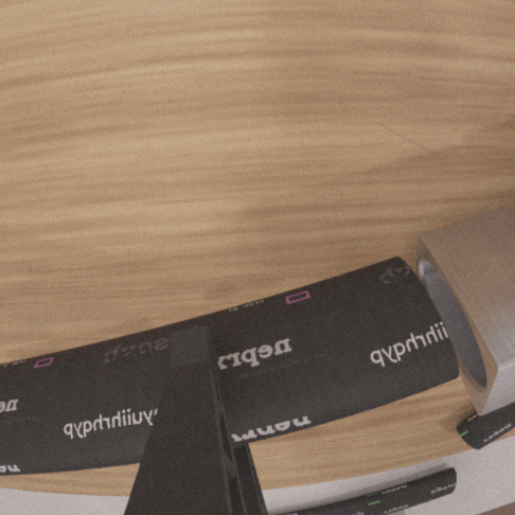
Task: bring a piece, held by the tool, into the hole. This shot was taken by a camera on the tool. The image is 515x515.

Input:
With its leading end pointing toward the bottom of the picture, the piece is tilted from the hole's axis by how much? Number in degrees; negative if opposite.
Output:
-1
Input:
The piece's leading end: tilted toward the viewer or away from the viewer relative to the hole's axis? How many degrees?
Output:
away, 1 deg
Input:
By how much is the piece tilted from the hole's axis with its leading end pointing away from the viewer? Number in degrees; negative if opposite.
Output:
1
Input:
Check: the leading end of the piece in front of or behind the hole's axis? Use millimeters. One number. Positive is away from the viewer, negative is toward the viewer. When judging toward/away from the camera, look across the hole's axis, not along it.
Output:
-4.5
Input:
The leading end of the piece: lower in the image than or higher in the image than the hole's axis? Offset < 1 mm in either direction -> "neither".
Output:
higher
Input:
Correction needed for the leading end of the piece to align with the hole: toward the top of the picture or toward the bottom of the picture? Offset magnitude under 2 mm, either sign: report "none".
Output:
down
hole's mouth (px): [450, 321]
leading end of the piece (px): [424, 312]
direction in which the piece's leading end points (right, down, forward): [0.94, -0.29, -0.16]
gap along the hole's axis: 7.1 mm
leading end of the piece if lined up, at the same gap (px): [424, 330]
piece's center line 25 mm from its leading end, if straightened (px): [320, 343]
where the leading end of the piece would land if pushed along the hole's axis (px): [451, 302]
